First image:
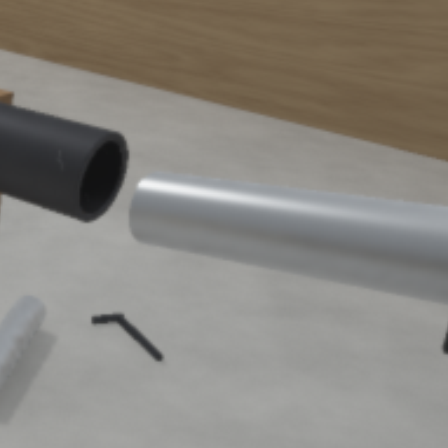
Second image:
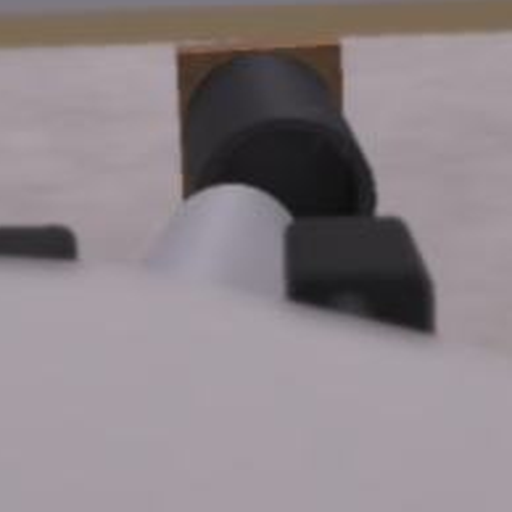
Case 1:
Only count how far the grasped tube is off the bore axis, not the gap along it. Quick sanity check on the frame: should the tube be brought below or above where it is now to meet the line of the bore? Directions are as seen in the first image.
Above
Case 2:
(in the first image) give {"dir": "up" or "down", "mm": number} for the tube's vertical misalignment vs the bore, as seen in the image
{"dir": "down", "mm": 3.4}
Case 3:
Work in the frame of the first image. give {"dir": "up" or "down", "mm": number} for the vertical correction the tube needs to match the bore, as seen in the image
{"dir": "up", "mm": 3.4}
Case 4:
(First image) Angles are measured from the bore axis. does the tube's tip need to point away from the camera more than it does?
no
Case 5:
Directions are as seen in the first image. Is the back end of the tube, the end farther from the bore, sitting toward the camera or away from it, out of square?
Toward the camera
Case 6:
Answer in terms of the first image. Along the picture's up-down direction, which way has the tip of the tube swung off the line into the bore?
Downward
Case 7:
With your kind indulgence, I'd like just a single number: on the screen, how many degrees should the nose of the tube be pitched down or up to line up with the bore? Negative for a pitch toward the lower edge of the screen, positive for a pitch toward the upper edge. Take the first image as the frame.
+7°
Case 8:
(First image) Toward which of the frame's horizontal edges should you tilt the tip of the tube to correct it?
Toward the top edge
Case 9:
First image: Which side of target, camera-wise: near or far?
Near.
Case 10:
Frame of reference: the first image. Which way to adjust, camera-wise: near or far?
Far.
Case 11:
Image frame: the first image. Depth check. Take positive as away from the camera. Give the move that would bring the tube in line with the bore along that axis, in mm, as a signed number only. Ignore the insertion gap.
+7.9
